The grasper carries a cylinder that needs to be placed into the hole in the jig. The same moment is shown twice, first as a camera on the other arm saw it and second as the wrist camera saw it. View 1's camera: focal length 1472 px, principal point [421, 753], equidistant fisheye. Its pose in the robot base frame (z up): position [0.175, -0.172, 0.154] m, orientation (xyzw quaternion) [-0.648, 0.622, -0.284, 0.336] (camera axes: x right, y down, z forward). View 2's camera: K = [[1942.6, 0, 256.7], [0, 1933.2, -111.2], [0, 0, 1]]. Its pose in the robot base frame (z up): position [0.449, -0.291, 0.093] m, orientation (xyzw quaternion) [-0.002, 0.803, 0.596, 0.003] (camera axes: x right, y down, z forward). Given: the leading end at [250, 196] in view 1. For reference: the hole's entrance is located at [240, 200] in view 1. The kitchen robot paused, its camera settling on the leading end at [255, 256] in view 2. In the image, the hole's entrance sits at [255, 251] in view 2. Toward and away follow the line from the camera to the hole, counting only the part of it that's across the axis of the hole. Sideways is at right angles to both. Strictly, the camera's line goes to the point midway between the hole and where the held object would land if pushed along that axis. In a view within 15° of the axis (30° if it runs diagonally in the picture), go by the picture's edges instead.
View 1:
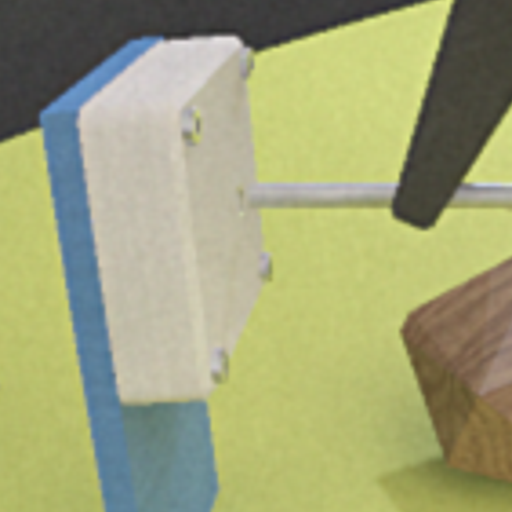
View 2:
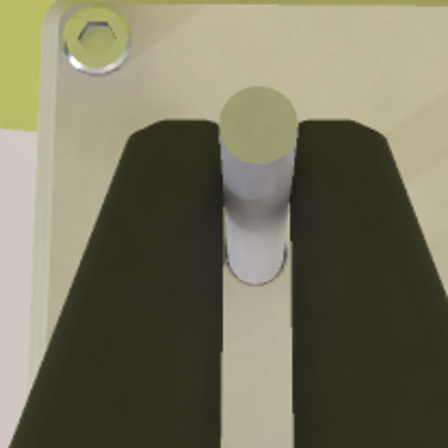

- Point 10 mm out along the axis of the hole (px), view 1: [291, 197]
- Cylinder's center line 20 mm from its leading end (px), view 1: [353, 195]
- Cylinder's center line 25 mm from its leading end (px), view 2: [256, 208]
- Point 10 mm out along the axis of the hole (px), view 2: [255, 238]
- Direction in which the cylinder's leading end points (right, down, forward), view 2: [0.00, 0.33, 0.94]
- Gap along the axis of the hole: 2.0 mm
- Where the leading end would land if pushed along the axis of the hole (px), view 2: [255, 258]
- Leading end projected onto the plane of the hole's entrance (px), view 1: [240, 197]

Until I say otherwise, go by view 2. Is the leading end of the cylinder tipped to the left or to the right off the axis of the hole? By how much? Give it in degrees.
Left, 0.2 deg

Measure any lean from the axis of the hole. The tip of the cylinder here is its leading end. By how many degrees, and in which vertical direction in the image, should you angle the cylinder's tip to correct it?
2.2° up

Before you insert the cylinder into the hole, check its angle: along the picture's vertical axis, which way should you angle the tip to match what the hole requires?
Up

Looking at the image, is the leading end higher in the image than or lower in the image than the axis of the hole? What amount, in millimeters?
Lower, 0.6 mm
